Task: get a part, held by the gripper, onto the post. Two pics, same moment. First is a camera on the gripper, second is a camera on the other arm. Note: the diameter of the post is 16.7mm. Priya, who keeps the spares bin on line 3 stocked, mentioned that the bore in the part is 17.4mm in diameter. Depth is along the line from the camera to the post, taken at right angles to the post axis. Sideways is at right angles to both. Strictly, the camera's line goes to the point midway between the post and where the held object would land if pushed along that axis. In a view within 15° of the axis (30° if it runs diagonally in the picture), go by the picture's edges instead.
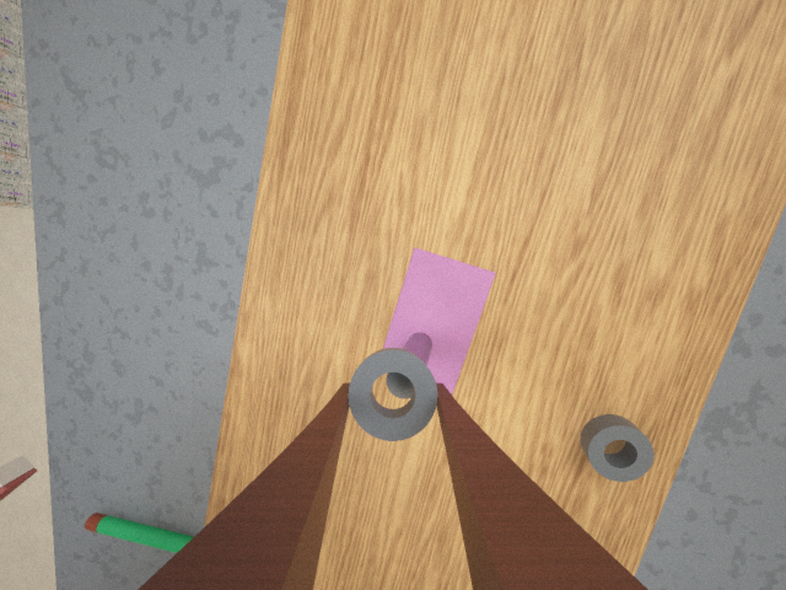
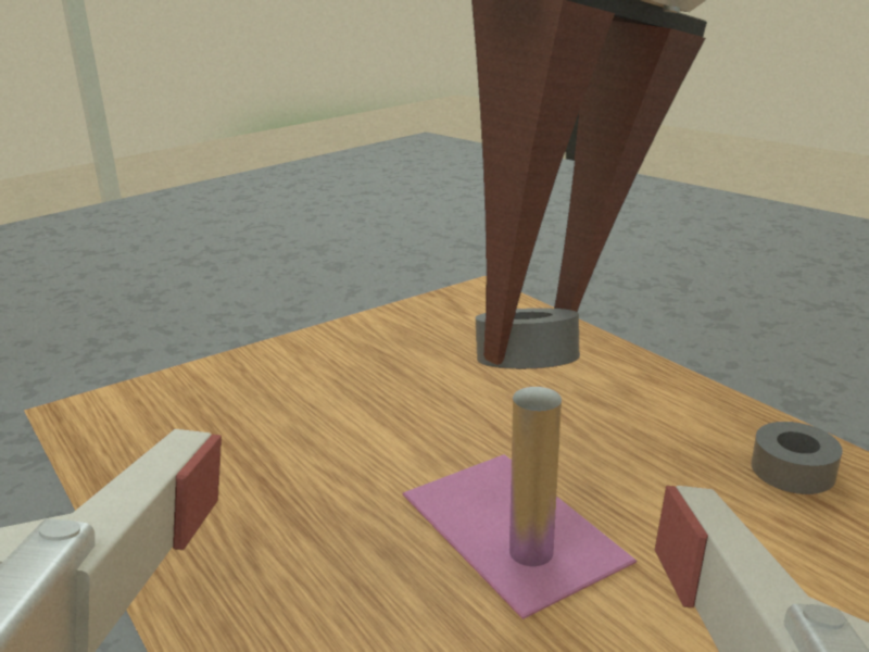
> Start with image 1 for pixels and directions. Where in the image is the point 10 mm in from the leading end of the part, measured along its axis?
[393, 392]
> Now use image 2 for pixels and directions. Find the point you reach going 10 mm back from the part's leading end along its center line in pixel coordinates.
[526, 329]
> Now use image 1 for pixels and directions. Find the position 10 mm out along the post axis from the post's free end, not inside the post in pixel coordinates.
[399, 390]
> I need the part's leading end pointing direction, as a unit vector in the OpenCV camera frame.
[0.00, 0.08, 1.00]
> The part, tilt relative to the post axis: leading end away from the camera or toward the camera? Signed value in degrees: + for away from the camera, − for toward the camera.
+15
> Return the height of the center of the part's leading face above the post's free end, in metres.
0.015 m
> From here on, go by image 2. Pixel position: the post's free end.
[537, 398]
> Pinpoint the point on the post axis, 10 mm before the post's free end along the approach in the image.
[538, 372]
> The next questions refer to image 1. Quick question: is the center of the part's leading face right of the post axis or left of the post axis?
left
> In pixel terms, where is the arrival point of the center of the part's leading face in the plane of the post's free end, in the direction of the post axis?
[399, 375]
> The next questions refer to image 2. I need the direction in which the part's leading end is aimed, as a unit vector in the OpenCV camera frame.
[0.05, 0.99, 0.16]
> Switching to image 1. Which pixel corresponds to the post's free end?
[403, 381]
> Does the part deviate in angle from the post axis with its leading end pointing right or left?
left
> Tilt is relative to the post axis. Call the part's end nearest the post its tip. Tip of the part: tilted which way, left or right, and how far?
5° to the left
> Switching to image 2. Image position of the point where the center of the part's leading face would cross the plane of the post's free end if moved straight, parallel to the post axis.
[526, 398]
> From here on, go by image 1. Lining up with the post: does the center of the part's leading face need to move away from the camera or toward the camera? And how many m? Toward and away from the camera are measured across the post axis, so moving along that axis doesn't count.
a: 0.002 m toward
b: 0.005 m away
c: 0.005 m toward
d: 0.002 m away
d
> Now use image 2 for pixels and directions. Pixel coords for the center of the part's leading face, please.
[527, 358]
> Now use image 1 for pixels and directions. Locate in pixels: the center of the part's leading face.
[393, 388]
